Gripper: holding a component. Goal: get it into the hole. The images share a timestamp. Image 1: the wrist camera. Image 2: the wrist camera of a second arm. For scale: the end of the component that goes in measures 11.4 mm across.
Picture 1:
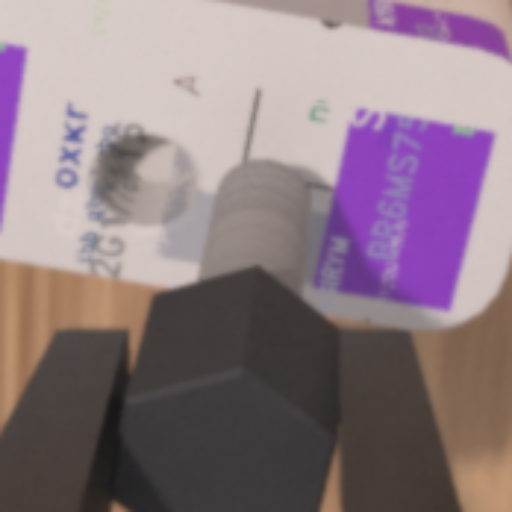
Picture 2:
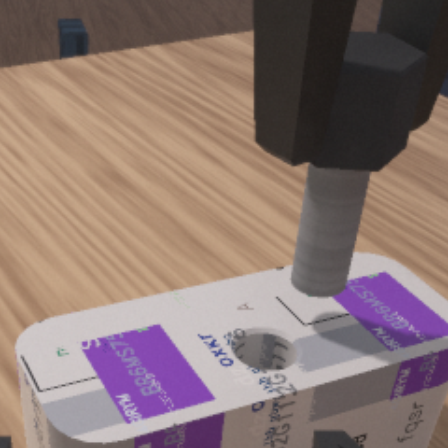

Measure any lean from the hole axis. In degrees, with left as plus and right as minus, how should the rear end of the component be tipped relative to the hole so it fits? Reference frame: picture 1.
-2°
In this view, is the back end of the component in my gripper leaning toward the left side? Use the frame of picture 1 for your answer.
Yes
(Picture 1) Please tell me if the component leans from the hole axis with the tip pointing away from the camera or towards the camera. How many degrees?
1° towards
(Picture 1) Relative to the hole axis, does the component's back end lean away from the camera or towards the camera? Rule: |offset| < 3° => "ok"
ok
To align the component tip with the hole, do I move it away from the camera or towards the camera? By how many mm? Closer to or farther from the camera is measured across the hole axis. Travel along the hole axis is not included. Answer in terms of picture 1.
5.6 mm away
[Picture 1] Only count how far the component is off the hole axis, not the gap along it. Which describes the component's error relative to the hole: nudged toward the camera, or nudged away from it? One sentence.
It's nudged toward the camera.
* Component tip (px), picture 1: [263, 201]
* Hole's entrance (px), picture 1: [145, 184]
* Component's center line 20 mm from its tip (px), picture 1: [247, 302]
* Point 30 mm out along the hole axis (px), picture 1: [109, 328]
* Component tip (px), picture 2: [318, 281]
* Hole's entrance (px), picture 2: [266, 348]
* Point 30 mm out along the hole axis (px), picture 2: [287, 212]
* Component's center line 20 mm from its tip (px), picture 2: [335, 192]
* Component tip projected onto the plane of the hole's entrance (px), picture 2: [310, 317]
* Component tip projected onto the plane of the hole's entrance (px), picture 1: [267, 163]
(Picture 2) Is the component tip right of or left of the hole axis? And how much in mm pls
8.0 mm right
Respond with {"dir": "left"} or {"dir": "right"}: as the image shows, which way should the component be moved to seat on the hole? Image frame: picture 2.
{"dir": "left"}
